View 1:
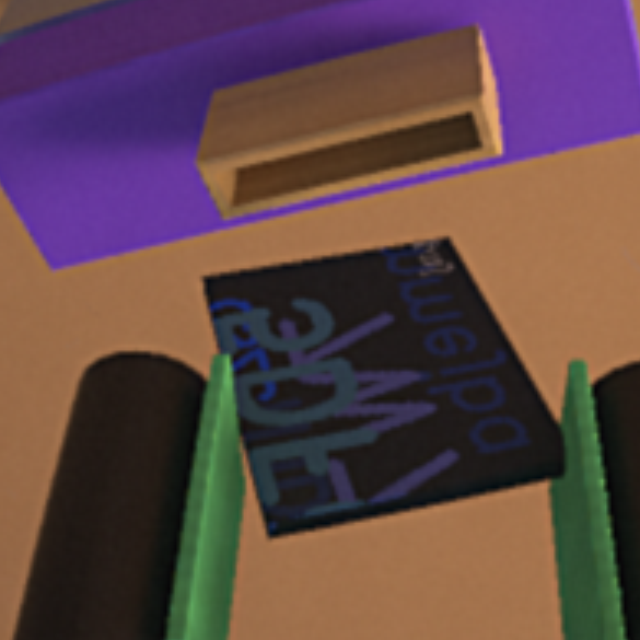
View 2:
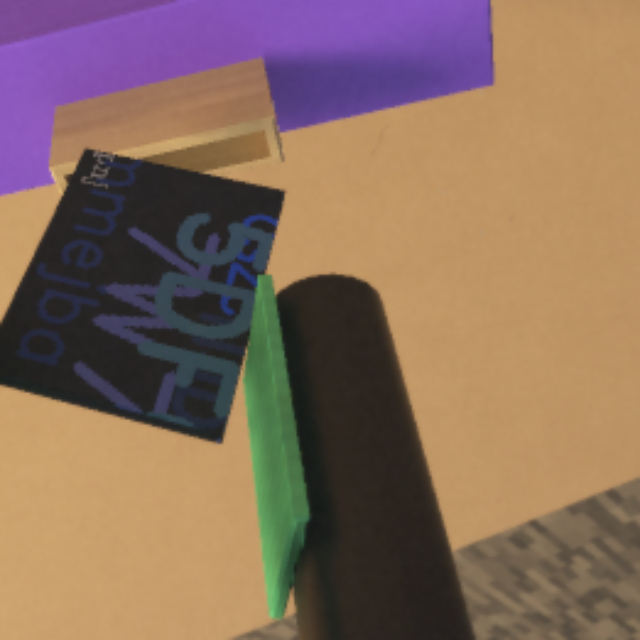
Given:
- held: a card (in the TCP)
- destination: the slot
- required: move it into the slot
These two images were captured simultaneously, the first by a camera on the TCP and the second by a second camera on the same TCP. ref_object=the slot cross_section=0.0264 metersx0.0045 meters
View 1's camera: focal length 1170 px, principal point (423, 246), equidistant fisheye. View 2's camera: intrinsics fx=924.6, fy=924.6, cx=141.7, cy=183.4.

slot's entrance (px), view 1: (346, 160)
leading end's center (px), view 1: (327, 263)
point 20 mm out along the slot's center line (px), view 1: (335, 299)
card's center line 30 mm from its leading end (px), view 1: (419, 481)
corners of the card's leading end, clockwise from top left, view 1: (201, 274), (448, 235), (448, 253), (203, 293)
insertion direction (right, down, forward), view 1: [0.00, -0.64, 0.77]
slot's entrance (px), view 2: (166, 166)
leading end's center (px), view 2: (183, 174)
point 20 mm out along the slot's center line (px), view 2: (171, 279)
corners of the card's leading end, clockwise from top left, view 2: (85, 147), (285, 189), (283, 202), (86, 159)
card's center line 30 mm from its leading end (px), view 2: (104, 388)
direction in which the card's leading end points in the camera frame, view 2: [0.28, -0.69, 0.67]
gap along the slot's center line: 9 mm
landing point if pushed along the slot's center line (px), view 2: (180, 129)
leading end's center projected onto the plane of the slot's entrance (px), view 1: (333, 208)
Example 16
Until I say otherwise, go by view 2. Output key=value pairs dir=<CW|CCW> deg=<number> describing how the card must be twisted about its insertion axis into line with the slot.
dir=CCW deg=17.2
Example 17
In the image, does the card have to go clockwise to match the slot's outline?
No.
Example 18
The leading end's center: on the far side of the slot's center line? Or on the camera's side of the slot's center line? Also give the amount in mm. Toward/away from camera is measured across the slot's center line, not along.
camera's side, 6 mm
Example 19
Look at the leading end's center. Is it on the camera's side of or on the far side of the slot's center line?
camera's side
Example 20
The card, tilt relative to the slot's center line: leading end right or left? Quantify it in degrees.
right, 17.0°
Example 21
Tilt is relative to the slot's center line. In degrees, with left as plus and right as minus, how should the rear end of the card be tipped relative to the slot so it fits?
-17.0°
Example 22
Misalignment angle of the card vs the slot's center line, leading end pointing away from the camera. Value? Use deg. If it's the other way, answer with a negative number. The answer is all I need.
-4.6
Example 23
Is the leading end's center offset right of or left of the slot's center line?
right
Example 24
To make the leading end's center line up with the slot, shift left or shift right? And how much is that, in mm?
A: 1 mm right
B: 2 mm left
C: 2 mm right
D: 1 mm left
B
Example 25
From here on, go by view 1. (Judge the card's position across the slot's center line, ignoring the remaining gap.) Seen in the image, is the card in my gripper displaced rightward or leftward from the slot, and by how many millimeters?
Leftward, 1 mm
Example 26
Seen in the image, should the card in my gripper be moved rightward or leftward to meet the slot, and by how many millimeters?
Rightward, 1 mm
